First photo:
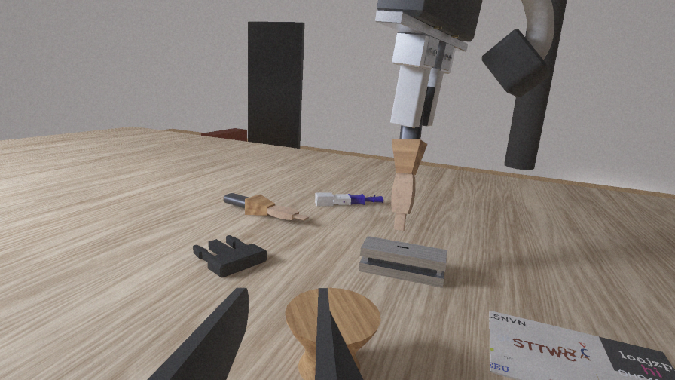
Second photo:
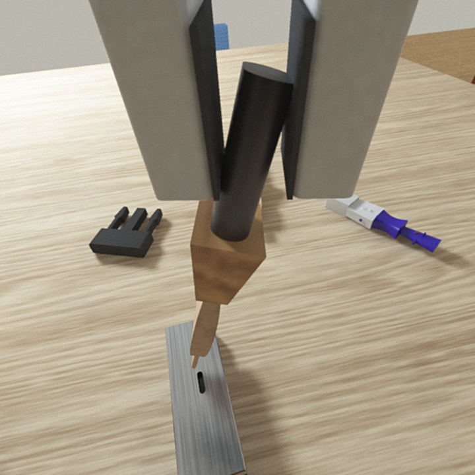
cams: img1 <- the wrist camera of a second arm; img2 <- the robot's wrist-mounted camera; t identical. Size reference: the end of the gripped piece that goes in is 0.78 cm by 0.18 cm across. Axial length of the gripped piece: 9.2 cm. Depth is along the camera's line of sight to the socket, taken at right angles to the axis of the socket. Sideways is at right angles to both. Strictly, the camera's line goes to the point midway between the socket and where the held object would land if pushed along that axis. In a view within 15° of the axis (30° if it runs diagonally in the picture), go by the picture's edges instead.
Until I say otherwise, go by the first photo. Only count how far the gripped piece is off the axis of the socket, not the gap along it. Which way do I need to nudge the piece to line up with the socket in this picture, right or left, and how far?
Right, 4.0 mm
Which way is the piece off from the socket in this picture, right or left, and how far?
Left, 4.0 mm
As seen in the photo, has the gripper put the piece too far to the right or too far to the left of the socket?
It has put it too far to the left.
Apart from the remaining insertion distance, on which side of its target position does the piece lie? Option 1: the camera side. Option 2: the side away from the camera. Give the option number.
2
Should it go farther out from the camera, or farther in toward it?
Farther in toward the camera, 0.7 mm.
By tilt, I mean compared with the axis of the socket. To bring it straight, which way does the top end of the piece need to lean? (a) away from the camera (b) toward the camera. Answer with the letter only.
b
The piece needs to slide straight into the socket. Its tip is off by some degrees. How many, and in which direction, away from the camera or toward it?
18 degrees, toward the camera.
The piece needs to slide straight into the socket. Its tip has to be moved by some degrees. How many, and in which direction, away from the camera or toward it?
18 degrees, away from the camera.
